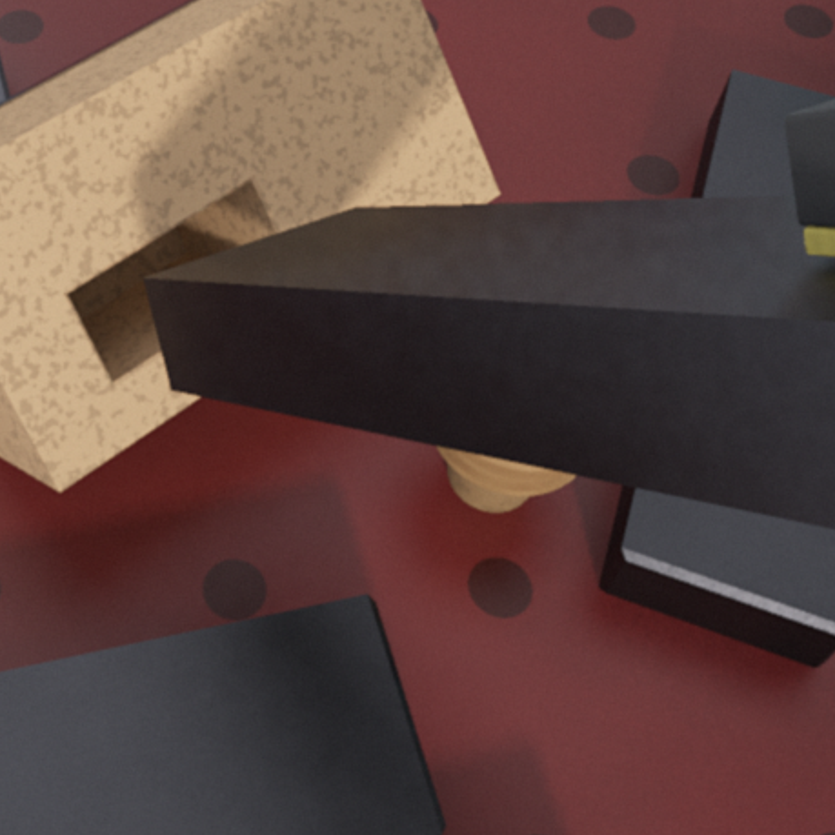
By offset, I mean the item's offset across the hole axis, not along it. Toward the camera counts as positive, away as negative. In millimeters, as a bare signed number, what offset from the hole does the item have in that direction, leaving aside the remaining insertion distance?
2

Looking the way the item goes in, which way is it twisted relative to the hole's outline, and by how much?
Clockwise, 14°

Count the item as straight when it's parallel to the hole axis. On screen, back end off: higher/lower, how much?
Higher, 3°

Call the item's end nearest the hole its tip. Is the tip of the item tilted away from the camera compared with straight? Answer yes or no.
no

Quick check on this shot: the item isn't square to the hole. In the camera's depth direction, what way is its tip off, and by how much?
Toward the camera, 3°
